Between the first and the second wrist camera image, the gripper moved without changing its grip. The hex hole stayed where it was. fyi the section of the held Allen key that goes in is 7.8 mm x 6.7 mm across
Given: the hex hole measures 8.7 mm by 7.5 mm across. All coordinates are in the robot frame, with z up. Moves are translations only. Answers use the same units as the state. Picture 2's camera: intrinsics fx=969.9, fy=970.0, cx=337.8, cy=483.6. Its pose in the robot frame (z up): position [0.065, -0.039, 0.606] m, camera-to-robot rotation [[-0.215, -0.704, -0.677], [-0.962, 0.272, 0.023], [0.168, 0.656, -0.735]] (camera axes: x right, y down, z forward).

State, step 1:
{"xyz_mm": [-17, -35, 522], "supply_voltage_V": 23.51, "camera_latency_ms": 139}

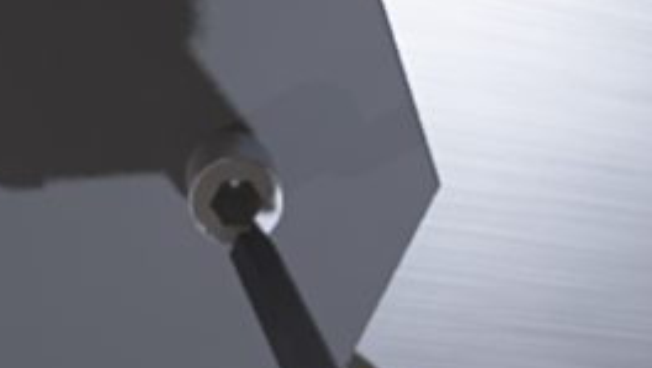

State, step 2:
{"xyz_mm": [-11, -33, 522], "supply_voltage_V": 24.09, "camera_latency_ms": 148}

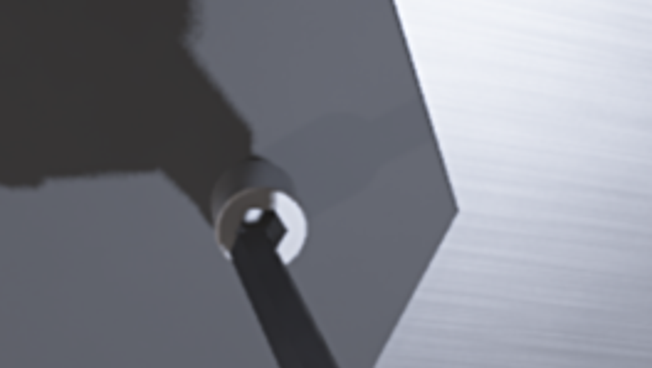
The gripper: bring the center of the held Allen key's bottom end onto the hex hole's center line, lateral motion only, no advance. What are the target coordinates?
[-9, -35, 522]
